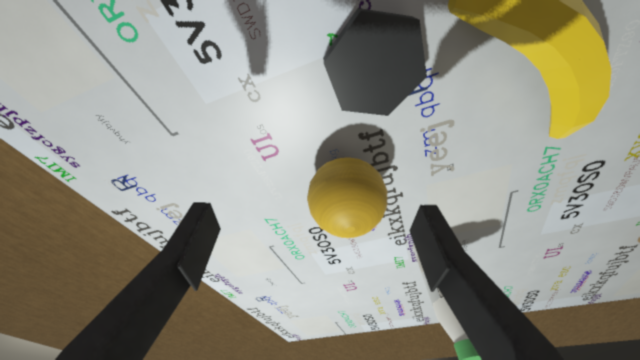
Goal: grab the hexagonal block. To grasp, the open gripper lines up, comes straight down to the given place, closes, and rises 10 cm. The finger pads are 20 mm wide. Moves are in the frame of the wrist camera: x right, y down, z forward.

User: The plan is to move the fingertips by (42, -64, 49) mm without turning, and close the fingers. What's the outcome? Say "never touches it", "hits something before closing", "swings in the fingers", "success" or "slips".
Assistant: never touches it
